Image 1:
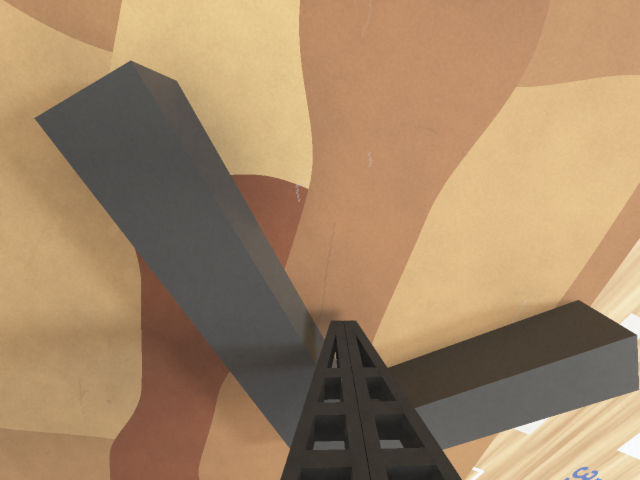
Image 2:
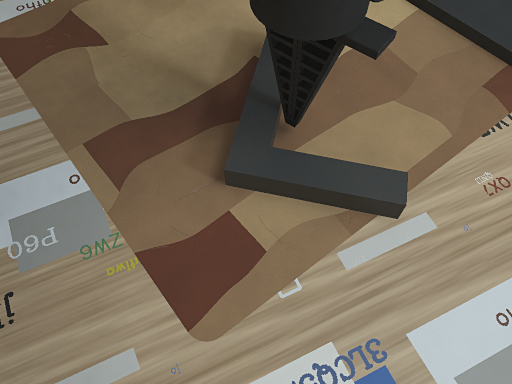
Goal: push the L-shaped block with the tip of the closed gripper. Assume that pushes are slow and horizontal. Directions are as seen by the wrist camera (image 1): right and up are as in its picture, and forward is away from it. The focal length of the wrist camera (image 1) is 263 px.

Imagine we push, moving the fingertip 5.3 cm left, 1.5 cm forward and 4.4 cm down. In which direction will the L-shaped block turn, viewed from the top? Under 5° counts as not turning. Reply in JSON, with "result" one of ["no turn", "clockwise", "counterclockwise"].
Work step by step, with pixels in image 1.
The push goes from [343, 328] to [214, 418].
In image 1, it goes mostly left.
The center of mass is at [352, 348].
The push's line passes above the center of mass.
Pushing left, above the center of mass, turns it counterclockwise.
Answer: {"result": "counterclockwise"}

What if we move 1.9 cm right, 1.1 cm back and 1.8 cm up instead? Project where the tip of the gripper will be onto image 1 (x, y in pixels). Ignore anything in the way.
[404, 283]

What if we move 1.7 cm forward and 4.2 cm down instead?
[339, 412]

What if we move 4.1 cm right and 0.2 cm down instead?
[455, 332]

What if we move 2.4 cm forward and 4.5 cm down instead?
[338, 409]

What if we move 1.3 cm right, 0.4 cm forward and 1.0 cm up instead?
[377, 299]

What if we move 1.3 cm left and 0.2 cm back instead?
[306, 330]

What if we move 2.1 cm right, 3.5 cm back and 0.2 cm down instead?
[447, 389]
